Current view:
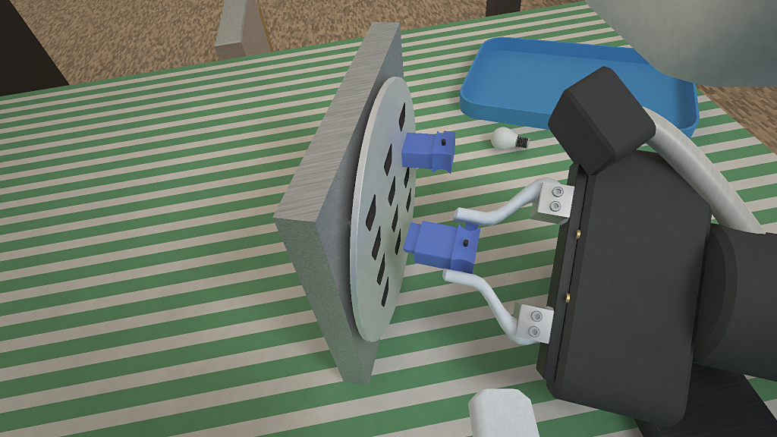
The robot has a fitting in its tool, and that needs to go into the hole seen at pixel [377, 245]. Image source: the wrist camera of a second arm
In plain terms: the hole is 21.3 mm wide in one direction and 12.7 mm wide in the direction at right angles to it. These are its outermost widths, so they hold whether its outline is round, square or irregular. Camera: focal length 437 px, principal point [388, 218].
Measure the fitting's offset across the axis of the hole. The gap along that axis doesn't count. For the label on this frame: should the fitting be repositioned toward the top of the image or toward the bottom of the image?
Bottom
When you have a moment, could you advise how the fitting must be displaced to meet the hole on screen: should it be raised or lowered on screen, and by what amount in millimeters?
Lowered, 5.3 mm
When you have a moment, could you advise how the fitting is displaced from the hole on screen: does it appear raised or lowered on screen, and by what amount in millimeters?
Raised, 5.3 mm
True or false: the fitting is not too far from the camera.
False
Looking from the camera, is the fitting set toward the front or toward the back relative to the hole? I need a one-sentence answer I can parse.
It is set toward the back.
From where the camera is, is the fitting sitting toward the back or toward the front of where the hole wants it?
back
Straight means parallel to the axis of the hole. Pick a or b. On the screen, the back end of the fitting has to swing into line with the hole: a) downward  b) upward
b
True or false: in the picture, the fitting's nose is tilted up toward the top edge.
True
